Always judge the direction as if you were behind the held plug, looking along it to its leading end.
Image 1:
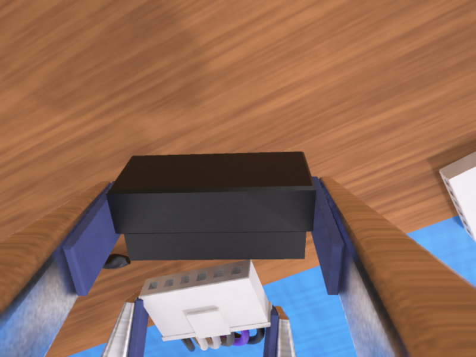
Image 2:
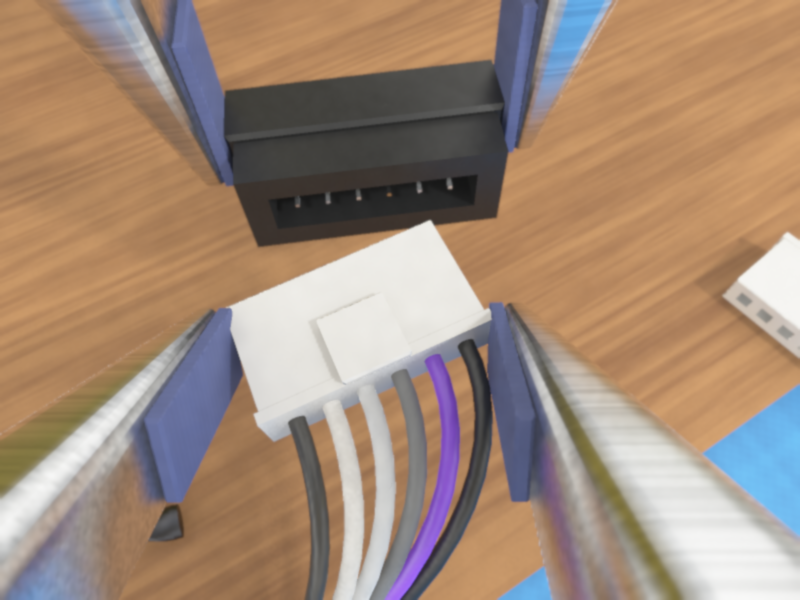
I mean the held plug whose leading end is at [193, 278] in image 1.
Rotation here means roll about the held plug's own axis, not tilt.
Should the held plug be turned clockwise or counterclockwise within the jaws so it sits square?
clockwise

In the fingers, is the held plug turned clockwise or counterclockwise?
counterclockwise

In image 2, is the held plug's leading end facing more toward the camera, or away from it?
away
